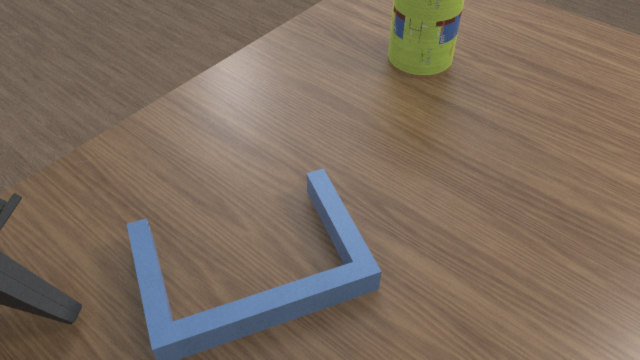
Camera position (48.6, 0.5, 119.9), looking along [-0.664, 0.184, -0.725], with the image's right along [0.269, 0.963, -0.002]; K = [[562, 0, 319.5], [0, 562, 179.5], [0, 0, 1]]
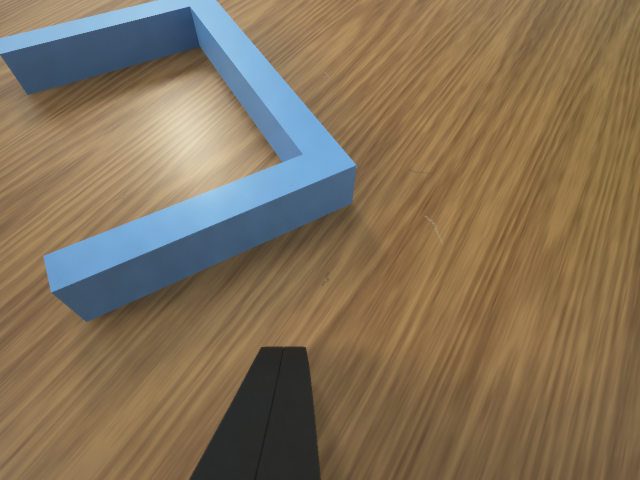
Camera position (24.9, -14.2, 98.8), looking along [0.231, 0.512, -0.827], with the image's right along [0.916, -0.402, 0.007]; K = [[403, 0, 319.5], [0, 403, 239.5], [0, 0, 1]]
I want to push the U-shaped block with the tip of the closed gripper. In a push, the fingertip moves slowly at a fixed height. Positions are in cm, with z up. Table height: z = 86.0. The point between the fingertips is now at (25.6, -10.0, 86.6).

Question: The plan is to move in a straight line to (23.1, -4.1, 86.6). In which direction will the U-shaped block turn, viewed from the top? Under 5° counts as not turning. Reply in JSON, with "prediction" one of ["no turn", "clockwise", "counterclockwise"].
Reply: {"prediction": "clockwise"}

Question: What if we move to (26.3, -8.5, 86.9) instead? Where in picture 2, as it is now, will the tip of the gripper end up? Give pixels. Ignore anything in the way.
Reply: (285, 300)

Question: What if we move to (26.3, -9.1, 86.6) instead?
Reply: (294, 320)

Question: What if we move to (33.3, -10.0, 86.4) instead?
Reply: (486, 268)
